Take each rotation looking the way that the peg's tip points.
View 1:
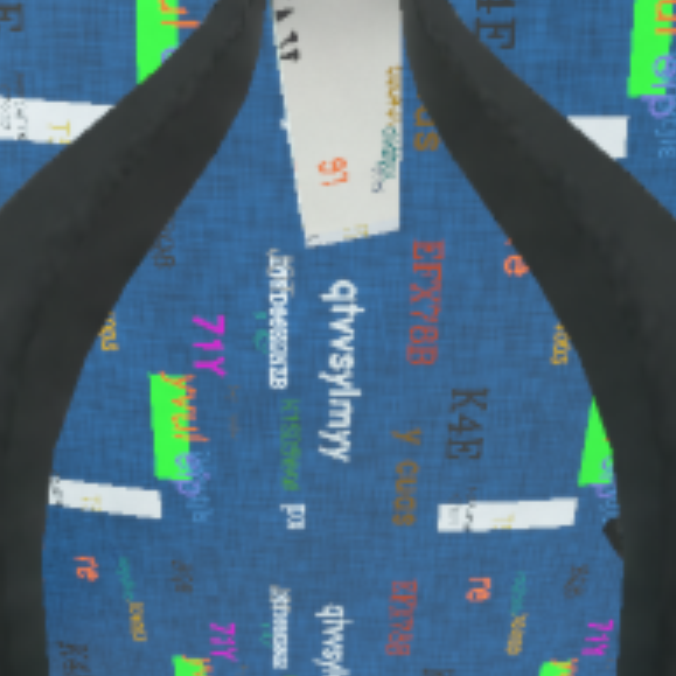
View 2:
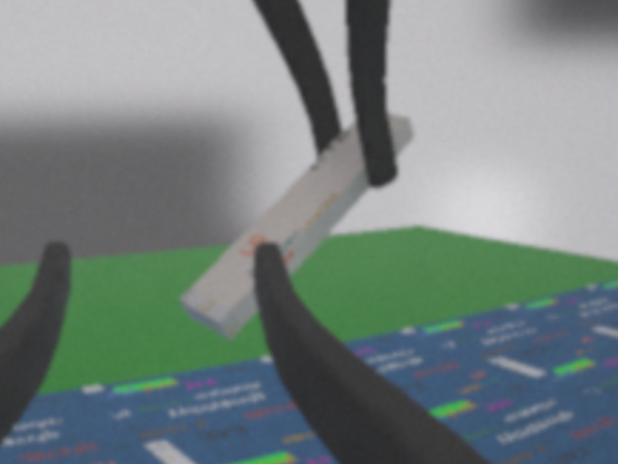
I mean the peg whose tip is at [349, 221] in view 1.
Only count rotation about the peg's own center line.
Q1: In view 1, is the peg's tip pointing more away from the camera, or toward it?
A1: Away
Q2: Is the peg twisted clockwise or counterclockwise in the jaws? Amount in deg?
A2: 11.5° counterclockwise
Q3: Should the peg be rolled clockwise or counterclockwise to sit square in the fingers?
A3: Clockwise
